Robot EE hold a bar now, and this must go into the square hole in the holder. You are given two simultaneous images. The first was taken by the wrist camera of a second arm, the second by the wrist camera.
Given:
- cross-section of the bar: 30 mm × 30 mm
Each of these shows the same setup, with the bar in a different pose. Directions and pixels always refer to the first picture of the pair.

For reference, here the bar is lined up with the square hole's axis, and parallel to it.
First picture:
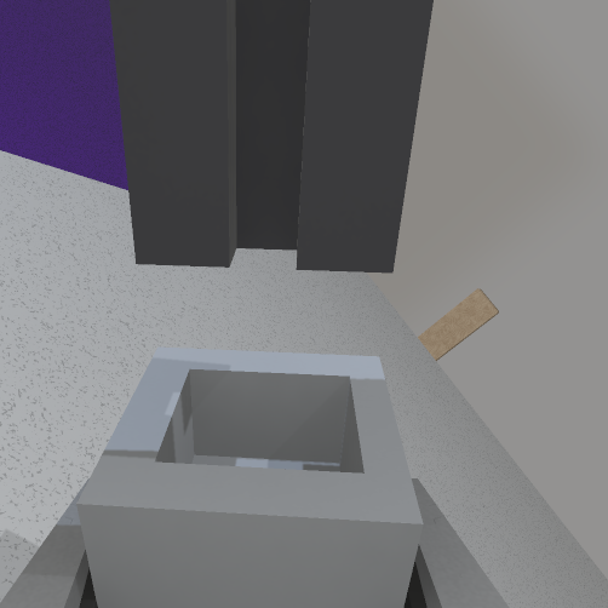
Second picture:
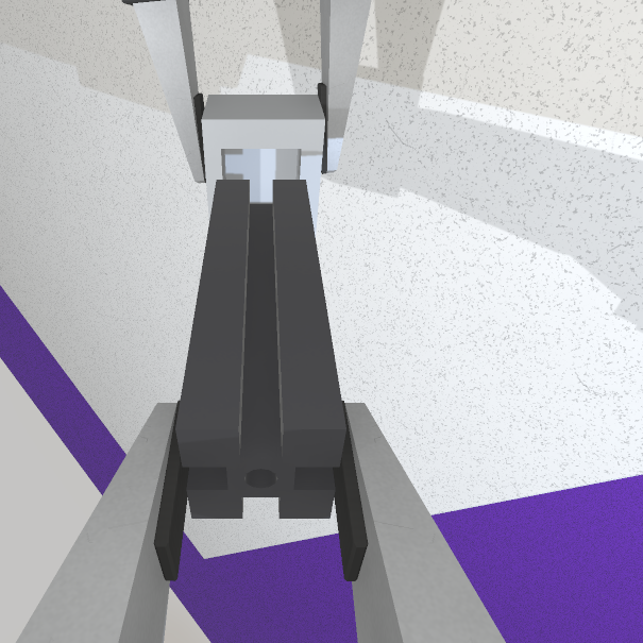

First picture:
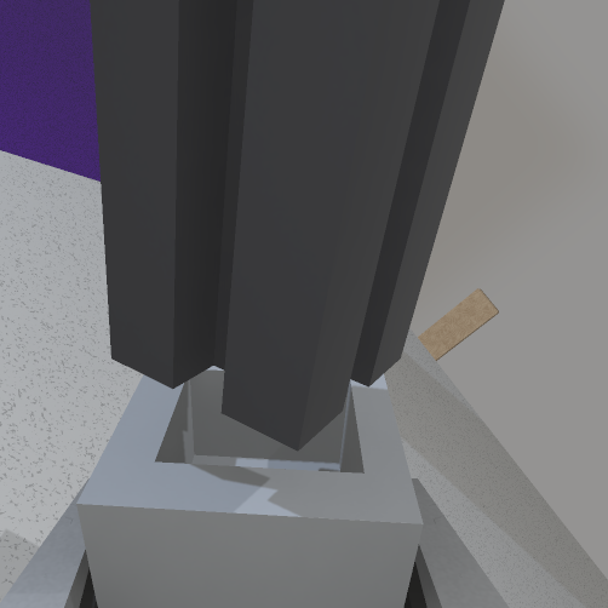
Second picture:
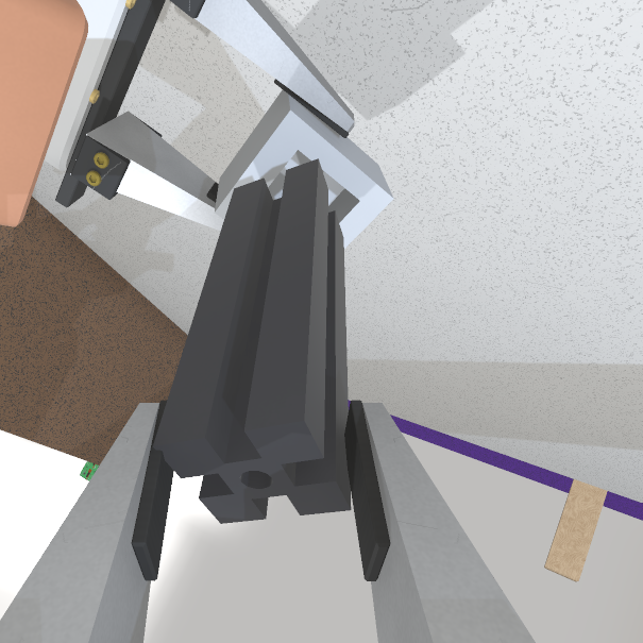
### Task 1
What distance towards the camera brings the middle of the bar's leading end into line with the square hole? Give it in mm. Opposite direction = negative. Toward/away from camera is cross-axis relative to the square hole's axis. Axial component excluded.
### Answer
-6.8

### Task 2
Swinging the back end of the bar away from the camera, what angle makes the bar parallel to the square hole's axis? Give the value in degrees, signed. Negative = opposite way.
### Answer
3.7

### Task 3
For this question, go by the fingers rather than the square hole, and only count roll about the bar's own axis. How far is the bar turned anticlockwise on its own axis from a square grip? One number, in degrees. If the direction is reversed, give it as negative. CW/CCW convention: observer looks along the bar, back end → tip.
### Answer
22.2

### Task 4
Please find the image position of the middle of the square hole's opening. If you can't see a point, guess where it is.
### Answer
(264, 413)

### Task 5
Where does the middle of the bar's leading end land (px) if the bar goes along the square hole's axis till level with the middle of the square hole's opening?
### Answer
(261, 435)

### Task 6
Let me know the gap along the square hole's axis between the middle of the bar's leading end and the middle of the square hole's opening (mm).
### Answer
13.3 mm

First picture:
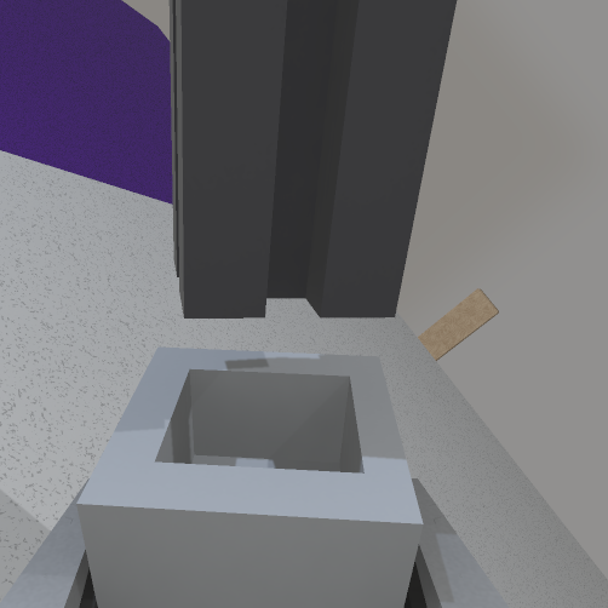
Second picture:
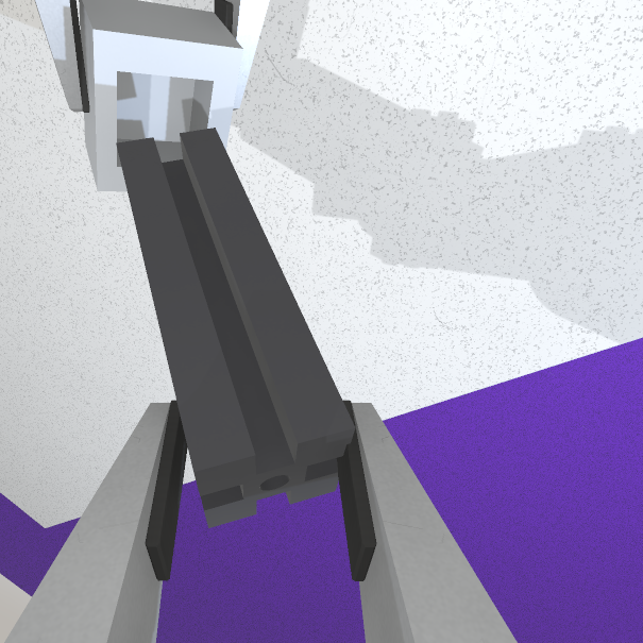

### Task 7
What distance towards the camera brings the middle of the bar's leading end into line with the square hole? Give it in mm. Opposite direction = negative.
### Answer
8.6

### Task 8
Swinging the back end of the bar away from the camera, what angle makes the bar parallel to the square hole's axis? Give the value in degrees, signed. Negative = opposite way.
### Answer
-1.5

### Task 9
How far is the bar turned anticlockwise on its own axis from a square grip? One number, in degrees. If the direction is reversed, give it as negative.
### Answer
0.0

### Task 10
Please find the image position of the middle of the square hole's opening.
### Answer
(264, 413)

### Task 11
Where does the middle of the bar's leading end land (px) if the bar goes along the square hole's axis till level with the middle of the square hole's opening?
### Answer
(268, 389)

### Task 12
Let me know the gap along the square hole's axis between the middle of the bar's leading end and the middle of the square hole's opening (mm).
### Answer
19.0 mm
